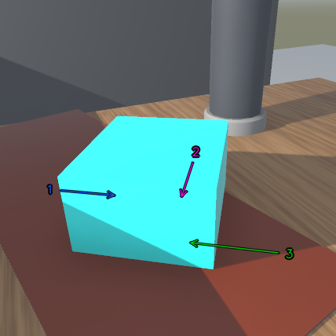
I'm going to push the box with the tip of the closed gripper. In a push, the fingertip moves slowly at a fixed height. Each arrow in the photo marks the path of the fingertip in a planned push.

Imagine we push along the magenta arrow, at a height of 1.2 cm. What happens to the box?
It slides, and turns clockwise by about 10° (seen from above).
